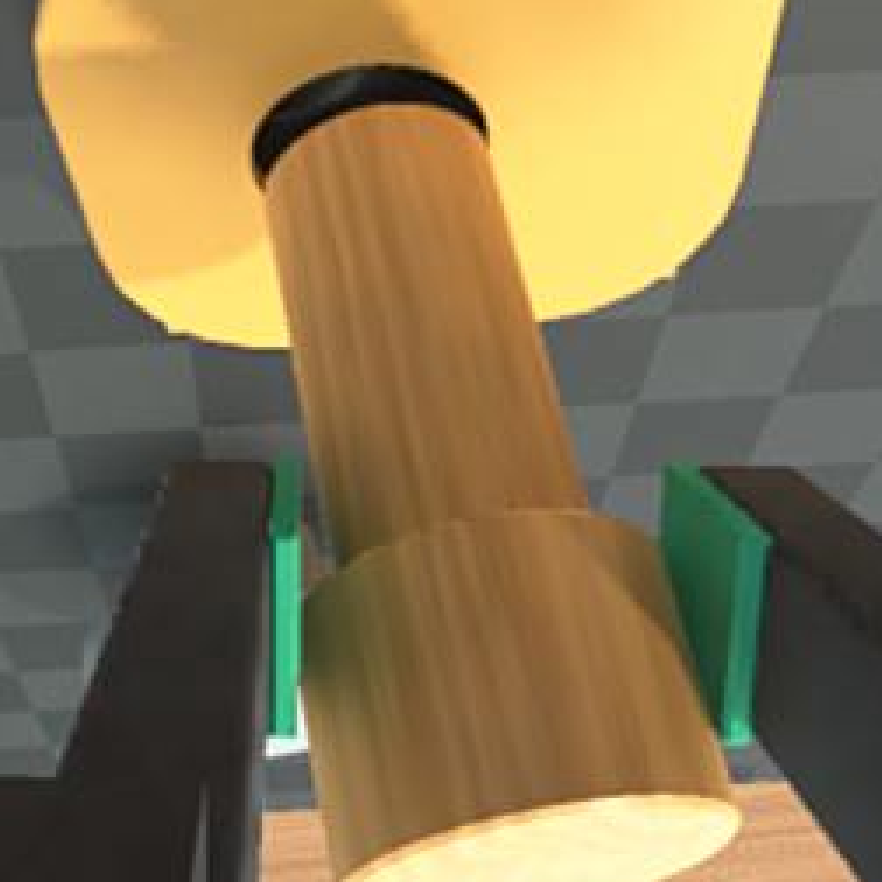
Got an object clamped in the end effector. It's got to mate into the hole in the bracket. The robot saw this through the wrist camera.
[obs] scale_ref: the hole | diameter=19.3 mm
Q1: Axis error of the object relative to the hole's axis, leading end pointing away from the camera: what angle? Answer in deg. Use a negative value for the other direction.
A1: -1

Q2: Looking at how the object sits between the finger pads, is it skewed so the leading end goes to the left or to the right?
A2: left

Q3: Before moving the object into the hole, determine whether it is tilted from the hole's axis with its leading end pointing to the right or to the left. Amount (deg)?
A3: left, 6 degrees

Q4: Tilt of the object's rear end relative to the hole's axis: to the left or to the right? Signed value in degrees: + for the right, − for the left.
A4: 6

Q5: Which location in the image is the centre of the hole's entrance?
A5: (369, 154)

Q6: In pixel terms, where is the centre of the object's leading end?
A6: (375, 180)

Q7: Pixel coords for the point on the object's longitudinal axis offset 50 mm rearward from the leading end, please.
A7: (515, 777)

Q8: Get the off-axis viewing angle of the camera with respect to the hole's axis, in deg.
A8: 48 degrees

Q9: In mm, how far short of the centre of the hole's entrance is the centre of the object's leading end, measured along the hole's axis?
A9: 2.6 mm

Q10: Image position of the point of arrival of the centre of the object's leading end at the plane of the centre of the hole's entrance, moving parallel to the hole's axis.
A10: (372, 154)

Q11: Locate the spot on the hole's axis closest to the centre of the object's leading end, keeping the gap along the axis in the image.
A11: (372, 179)

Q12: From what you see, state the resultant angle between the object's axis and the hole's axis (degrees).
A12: 6 degrees
